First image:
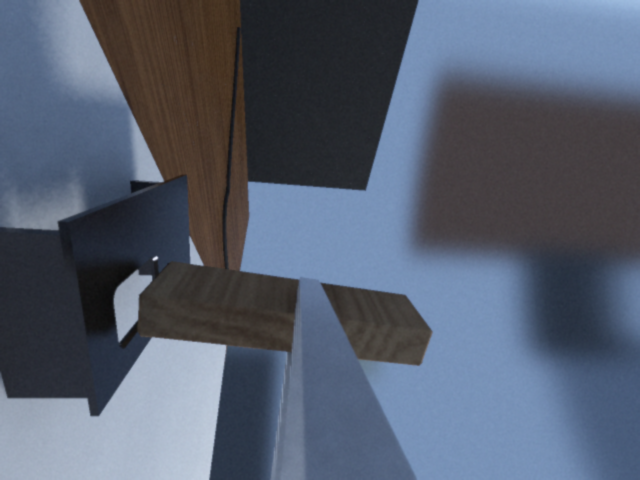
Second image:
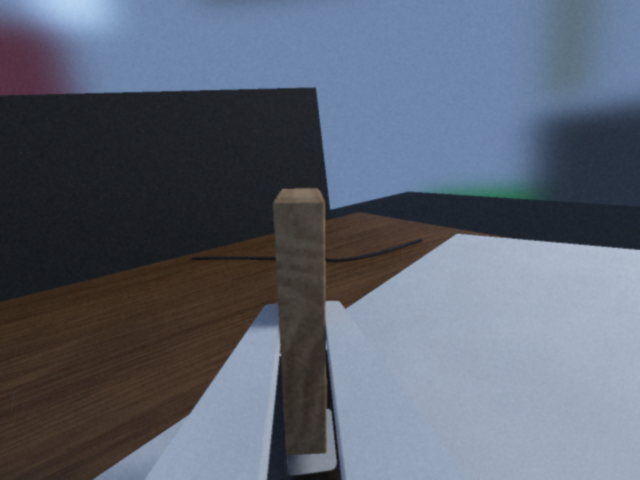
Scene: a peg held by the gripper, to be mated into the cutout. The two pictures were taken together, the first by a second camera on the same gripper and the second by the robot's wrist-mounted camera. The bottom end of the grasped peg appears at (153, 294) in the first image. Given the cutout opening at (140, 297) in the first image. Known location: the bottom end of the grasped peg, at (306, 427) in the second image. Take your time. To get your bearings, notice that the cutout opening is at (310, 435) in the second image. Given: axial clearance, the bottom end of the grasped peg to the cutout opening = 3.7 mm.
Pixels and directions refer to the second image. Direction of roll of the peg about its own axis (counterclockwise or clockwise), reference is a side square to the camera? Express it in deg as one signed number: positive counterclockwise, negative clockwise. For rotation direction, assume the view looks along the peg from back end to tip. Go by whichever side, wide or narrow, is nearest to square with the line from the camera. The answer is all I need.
-1

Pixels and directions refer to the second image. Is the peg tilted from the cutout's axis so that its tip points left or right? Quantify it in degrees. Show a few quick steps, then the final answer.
Tip at (306, 427)
50 mm back along its center line: (302, 302)
If it were straight, that would be at (285, 303)
The difference has a component of 17.4 px right
At about 3.14 px/mm, that's 17.4 / 3.14 = 5.5 mm
Its back end leans asin(5.5 / 50) = 6° that way, so its tip points left
Answer: 6° left

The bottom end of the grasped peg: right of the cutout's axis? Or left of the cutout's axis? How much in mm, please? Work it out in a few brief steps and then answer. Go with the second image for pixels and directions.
Tip at (306, 427), cutout at (310, 435)
Gap along the axis ≈ 3.7 mm
Pushed straight in, it lands at (307, 435)
Its miss has a component of 3.1 px left
Scale that way ≈ 2.76 px/mm
Offset = 3.1 / 2.76 = 1.1 mm
Answer: 1.1 mm left
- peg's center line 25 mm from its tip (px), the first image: (237, 305)
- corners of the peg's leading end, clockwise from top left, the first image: (167, 263), (165, 294), (136, 332), (138, 294)
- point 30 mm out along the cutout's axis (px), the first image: (242, 300)
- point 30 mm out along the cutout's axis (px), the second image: (299, 365)
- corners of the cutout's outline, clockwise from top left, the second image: (289, 409), (330, 404), (336, 466), (286, 473)
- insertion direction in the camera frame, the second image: [0.12, 0.95, 0.28]
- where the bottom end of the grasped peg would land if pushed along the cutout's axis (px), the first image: (140, 294)
